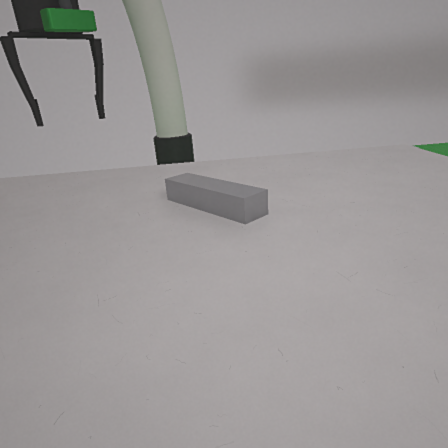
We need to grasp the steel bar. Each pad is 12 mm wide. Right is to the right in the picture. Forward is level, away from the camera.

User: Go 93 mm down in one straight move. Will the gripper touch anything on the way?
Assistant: Yes.
